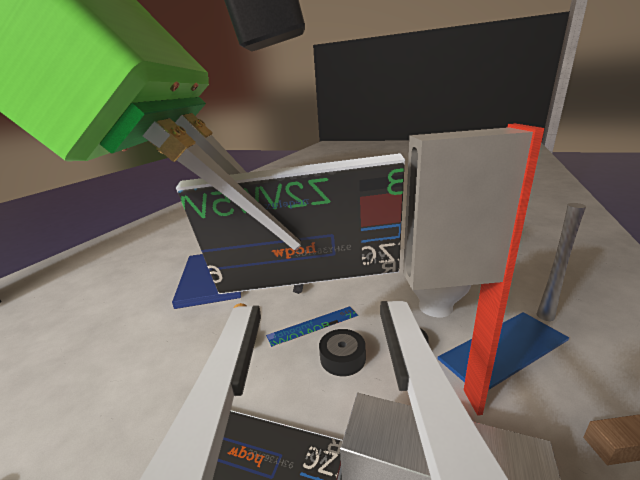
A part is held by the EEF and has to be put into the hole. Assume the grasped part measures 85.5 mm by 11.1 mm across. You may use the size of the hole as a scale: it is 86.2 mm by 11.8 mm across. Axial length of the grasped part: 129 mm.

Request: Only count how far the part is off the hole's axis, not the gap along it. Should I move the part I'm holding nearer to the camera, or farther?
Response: I should move it nearer.

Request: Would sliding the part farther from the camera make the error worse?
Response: Yes

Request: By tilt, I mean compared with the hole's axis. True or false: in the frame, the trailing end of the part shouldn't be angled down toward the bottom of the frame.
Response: True

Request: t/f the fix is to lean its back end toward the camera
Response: true

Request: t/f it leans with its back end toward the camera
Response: false

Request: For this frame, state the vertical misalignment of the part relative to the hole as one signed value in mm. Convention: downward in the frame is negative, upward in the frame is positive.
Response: -1 mm

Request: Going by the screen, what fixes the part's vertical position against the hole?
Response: Bring it higher

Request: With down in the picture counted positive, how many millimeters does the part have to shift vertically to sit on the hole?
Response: -1 mm
